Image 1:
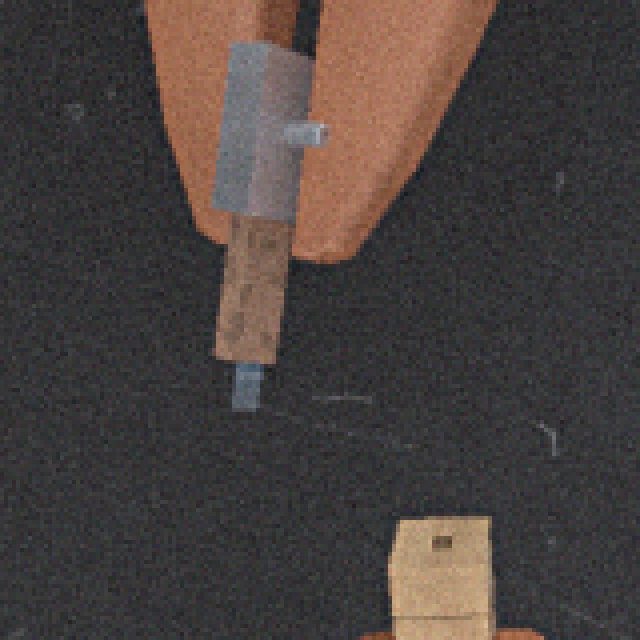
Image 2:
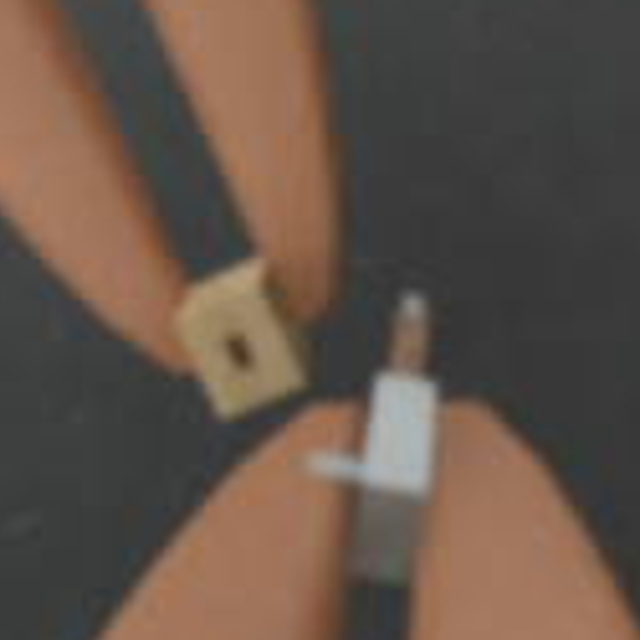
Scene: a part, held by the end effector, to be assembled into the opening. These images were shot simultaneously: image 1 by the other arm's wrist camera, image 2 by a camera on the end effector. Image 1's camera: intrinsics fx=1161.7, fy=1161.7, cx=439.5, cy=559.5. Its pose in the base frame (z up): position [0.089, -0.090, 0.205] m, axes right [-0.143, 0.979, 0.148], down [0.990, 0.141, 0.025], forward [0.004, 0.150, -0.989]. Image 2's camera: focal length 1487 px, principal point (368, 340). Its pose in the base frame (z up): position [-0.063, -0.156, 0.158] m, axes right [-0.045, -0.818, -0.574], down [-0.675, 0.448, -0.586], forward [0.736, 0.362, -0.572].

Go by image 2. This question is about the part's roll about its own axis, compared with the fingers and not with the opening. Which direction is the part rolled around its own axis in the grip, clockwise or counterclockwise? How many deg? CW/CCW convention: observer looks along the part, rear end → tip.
Can't tell exactly from this view: somewhere between 45 degrees clockwise and 7 degrees clockwise. I'd look again from closer, or from another side.

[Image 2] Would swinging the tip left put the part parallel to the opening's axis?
yes

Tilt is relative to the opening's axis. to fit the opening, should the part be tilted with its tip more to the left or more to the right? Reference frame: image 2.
left

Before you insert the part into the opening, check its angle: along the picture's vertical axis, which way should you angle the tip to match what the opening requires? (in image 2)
Down

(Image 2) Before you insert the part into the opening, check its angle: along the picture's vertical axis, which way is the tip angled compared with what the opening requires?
Up

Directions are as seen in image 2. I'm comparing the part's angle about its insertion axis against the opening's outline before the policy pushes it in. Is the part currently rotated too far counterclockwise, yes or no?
No.

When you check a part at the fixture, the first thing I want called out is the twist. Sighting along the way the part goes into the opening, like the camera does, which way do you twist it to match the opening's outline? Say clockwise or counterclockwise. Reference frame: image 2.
counterclockwise

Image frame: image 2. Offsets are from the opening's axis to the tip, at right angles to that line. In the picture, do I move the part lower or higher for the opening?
Move it lower in the picture.

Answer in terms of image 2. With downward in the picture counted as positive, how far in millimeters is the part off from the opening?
-10.3 mm
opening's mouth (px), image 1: (440, 541)
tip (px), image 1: (238, 408)
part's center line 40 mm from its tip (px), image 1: (280, 81)
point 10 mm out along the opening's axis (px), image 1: (435, 472)
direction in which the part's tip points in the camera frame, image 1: [-0.17, 0.96, 0.23]
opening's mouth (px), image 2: (239, 353)
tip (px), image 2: (411, 311)
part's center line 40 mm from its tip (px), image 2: (387, 514)
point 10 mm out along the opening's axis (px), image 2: (234, 372)
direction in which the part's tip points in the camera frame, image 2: [0.08, -0.52, 0.85]
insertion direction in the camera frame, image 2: [-0.02, -0.24, 0.97]
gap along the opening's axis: 2.00 cm
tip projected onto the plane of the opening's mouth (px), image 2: (404, 279)
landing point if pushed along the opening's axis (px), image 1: (259, 547)
